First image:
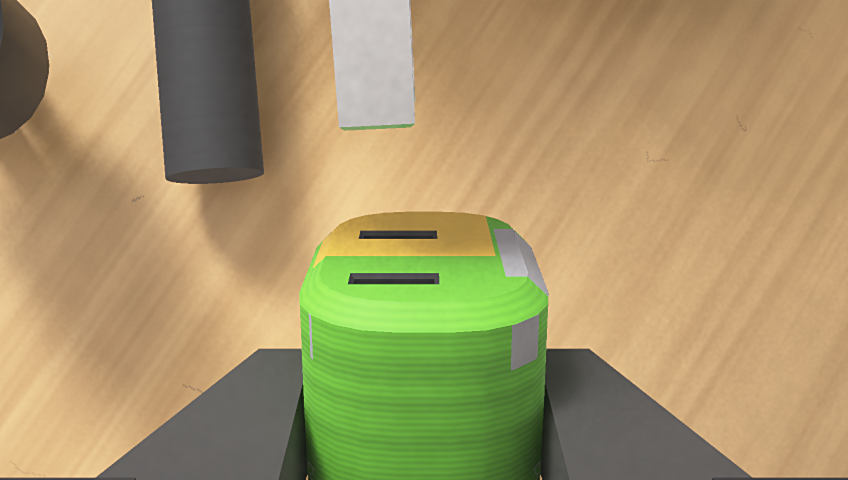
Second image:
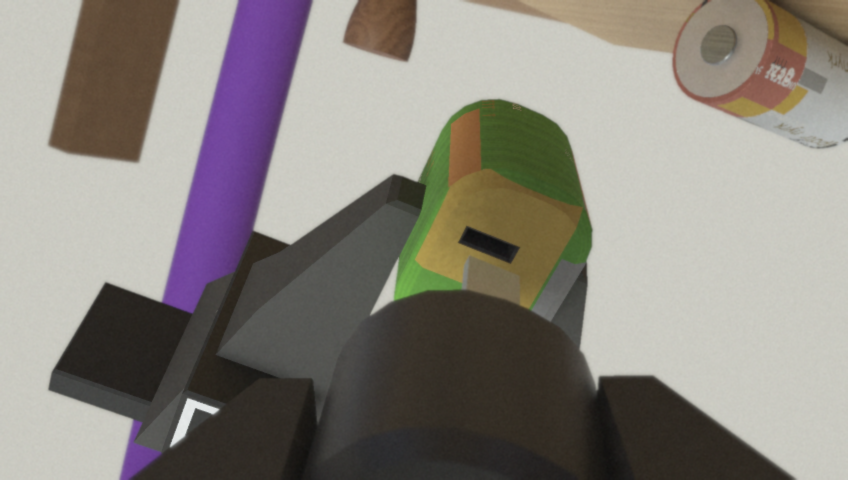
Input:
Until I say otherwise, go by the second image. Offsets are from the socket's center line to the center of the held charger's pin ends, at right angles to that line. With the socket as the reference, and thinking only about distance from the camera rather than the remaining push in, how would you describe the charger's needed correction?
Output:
Further from the camera
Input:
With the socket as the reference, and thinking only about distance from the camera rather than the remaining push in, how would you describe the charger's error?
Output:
Closer to the camera than the target
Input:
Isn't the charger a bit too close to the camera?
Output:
Yes
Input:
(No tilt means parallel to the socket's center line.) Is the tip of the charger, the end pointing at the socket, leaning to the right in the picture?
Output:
Yes
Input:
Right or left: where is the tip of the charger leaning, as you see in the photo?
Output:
right
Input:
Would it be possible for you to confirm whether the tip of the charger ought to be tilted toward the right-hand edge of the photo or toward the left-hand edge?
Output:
It ought to be tilted toward the left-hand edge.
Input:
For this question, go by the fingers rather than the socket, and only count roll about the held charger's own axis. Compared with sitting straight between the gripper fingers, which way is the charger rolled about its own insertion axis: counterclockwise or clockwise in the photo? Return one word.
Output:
clockwise
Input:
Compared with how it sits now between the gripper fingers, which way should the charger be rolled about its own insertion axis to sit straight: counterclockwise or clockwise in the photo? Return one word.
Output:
counterclockwise
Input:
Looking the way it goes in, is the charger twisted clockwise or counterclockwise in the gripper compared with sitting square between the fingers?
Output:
It's twisted clockwise in the gripper.
